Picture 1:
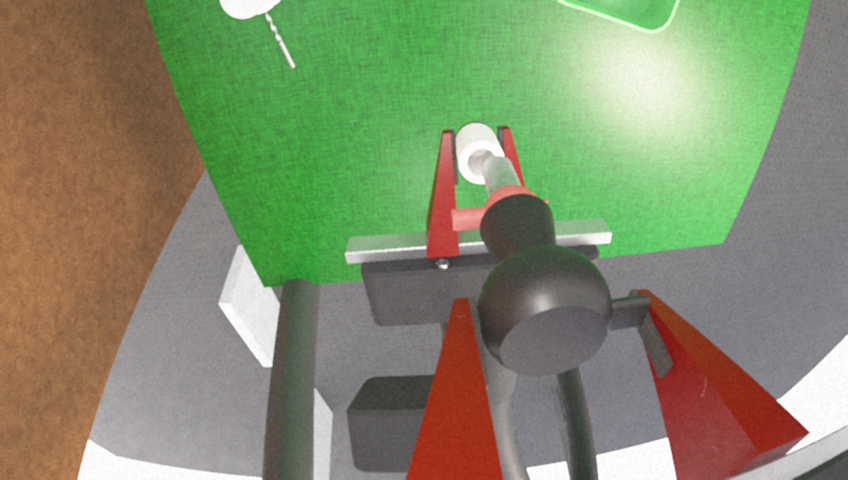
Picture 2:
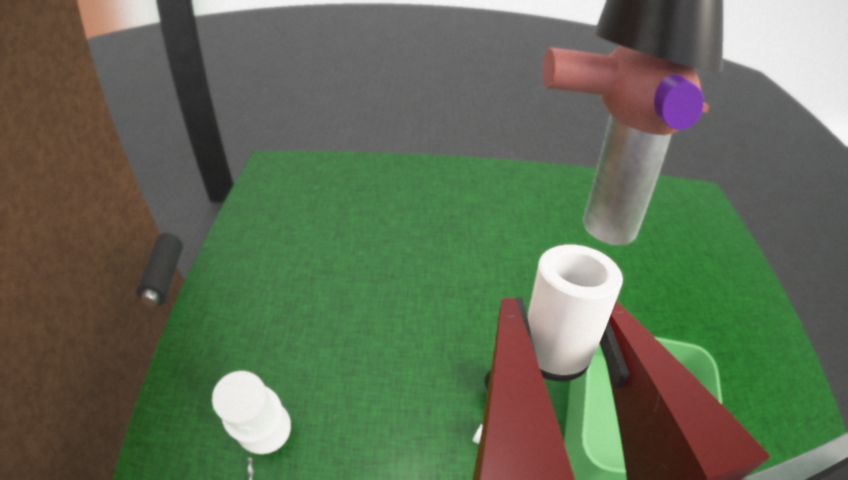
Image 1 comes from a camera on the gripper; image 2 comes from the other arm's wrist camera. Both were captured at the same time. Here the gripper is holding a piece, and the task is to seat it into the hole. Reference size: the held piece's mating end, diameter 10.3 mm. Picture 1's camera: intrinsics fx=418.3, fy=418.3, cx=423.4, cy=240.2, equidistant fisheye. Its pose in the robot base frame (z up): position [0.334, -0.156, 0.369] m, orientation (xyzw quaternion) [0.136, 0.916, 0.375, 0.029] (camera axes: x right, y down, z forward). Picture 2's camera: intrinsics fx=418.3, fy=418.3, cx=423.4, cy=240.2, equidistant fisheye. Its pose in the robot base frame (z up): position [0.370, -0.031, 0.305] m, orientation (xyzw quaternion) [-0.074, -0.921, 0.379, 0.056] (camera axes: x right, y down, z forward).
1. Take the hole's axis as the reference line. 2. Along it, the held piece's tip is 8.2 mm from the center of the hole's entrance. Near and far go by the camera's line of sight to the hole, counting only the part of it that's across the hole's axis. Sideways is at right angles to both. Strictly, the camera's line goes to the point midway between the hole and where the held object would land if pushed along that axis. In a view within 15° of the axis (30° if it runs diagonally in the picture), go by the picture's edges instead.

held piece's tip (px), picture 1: (496, 168)
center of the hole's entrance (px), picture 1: (482, 163)
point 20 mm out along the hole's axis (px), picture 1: (489, 188)
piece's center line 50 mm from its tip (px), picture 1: (531, 270)
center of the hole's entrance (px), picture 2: (581, 268)
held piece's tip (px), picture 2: (609, 228)
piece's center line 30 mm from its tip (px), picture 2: (655, 63)
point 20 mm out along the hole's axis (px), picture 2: (605, 168)
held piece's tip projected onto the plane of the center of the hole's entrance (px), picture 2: (598, 265)
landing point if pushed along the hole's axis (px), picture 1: (493, 159)
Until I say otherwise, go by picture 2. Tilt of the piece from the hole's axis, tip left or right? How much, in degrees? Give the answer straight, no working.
left, 3°
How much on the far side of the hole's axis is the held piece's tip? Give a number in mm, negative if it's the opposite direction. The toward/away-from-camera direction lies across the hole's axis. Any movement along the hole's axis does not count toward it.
+2.7
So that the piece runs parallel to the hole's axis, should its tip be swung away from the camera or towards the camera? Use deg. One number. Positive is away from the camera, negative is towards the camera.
-4
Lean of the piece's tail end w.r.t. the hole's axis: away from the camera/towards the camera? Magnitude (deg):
towards, 4°
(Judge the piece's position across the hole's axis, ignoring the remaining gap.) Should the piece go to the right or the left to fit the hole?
It should go to the left.
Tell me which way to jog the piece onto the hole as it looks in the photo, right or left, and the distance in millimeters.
Left, 3.0 millimeters
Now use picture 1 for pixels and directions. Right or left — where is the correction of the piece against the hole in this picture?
Left
